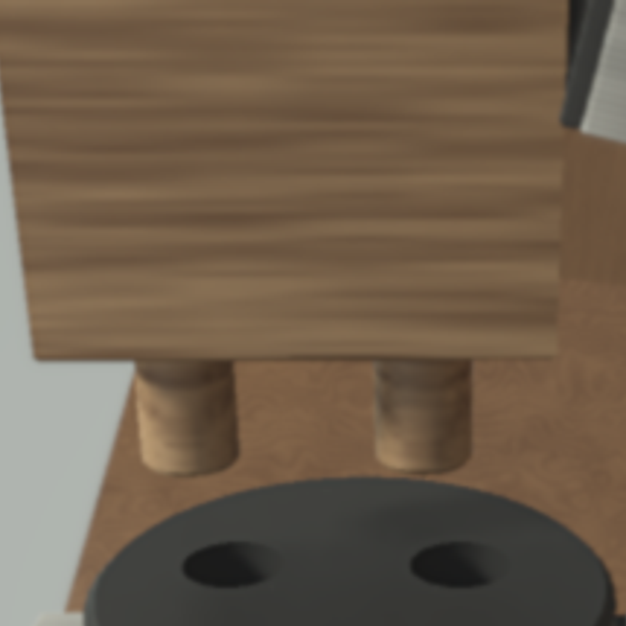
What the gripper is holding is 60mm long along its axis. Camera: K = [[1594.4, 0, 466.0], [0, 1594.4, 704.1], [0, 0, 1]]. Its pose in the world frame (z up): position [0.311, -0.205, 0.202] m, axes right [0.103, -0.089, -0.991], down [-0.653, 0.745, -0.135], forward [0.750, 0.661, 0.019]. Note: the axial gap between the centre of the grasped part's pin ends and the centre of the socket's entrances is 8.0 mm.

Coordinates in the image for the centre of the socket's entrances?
(346, 564)

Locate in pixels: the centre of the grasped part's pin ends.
(308, 462)

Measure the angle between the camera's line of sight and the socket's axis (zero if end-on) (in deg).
62.9

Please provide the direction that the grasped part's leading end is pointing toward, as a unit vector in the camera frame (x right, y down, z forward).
[0.00, 0.88, 0.47]

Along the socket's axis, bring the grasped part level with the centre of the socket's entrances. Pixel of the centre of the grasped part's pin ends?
(313, 551)

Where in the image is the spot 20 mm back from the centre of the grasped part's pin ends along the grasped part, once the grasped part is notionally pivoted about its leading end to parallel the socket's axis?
(294, 211)

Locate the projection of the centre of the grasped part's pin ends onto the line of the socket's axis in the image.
(342, 474)

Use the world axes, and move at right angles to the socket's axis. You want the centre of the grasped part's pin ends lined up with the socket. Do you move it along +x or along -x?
-x

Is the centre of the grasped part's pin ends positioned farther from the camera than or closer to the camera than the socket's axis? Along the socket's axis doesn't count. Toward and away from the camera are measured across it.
farther

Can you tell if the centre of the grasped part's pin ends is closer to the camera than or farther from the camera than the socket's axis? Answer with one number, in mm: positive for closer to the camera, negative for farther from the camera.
-2.6

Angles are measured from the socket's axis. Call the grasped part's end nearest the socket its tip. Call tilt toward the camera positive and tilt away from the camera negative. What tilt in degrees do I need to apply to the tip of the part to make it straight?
-4.3°

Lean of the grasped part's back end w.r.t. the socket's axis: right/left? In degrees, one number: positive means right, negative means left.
0.6

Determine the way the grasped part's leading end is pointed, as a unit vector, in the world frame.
[-0.23, 0.97, -0.11]

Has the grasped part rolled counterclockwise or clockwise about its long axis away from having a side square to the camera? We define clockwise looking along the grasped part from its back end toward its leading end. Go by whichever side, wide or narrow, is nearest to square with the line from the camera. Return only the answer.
clockwise

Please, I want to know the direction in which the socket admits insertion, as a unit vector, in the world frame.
[-0.15, 0.98, -0.10]
